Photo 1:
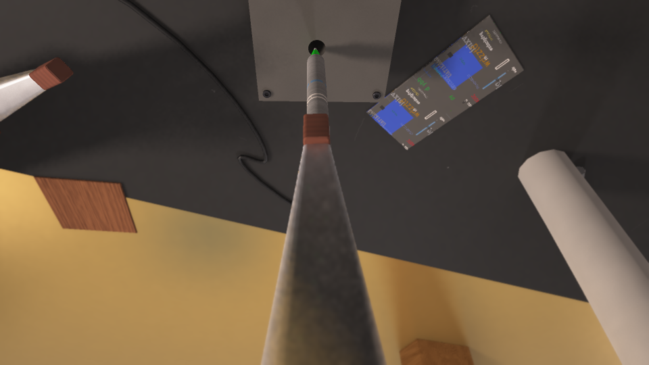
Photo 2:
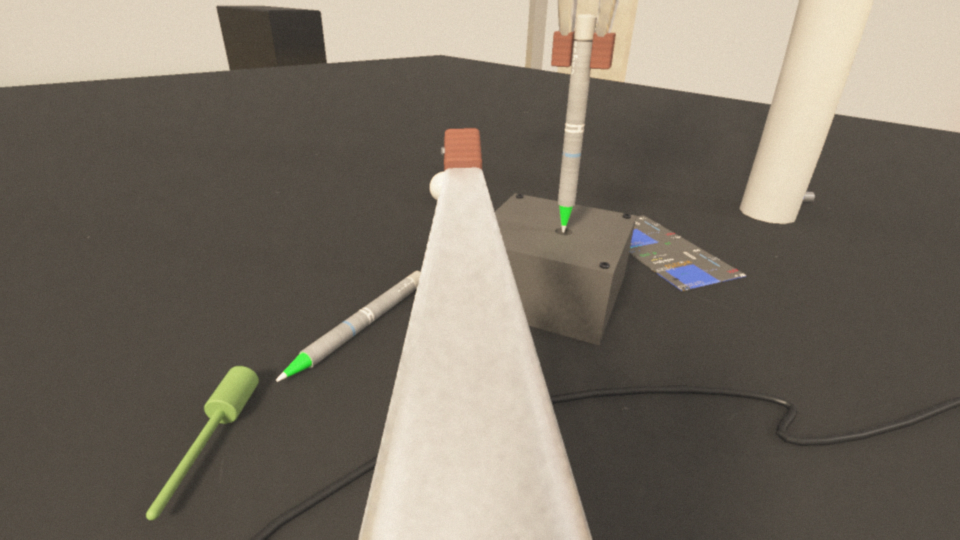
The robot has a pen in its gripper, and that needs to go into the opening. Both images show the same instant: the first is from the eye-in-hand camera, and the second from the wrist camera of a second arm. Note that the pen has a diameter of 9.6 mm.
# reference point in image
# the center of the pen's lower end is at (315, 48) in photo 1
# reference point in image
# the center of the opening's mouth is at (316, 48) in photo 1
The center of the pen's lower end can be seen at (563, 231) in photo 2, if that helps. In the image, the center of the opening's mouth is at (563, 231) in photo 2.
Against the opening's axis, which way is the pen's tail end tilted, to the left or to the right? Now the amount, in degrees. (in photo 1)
0°
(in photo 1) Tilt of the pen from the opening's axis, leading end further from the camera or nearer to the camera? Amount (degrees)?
Further, 1°
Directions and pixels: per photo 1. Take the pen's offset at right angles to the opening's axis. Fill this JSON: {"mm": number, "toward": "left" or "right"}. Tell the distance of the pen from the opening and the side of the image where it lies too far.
{"mm": 0.9, "toward": "left"}
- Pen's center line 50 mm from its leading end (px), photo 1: (316, 92)
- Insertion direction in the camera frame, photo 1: [-0.04, -0.71, 0.71]
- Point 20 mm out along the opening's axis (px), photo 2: (567, 199)
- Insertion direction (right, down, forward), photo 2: [-0.03, 0.87, 0.49]
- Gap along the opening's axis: 0.2 mm
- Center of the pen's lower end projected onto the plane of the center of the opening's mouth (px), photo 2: (563, 232)
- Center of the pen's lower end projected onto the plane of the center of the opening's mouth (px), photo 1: (315, 48)
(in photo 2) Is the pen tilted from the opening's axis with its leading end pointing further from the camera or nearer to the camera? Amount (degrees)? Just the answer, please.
0°
